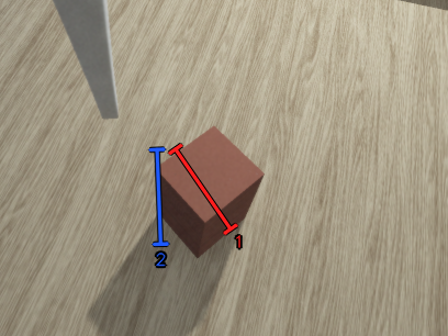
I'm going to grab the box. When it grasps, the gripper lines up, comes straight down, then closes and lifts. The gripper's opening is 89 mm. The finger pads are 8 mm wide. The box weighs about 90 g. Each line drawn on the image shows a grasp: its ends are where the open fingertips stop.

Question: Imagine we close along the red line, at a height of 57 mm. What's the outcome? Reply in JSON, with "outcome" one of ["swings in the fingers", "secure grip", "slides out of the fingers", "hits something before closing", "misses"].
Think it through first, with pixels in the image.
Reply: Open fingertips: [175, 149] and [230, 229]
Way in: clear.
The fingers overlap it by 41 mm from their tips.
Width at the pads: 59 mm
Once gripped, the pads press on it about 10° from head-on.
Weight: about 90 g
Center of mass: [205, 195], 3 mm horizontally from the middle of where it's gripped
The pads can hold that.
Answer: {"outcome": "secure grip"}
